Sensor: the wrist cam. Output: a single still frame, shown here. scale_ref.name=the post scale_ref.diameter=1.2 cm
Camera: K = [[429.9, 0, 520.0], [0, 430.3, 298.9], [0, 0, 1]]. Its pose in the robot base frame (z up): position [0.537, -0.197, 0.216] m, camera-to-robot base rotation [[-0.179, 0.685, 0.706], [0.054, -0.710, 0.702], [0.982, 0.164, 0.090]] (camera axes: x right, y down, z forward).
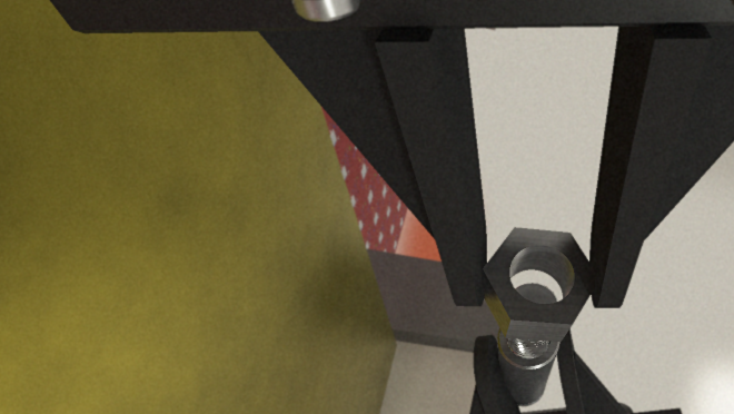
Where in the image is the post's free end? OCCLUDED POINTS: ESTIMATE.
[532, 306]
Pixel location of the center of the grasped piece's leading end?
[533, 296]
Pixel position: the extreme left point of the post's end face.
[506, 302]
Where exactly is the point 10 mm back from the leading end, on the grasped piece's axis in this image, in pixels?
[542, 274]
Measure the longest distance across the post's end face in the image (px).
53 px
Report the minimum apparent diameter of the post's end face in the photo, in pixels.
48 px
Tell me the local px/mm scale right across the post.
4.6
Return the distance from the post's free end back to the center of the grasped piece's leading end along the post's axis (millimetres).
5.0 mm
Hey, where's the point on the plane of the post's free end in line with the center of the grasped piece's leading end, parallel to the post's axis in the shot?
[532, 305]
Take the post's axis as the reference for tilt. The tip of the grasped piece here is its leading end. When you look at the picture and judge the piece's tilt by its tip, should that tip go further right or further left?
The tip should go further right.
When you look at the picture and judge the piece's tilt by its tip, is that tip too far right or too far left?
The tip is too far left.
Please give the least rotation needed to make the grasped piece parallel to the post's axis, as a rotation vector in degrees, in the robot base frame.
[2, -6, 1]
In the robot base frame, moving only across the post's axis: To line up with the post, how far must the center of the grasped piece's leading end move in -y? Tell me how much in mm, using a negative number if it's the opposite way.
0.1
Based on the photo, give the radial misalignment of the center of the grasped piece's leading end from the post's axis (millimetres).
0.1 mm
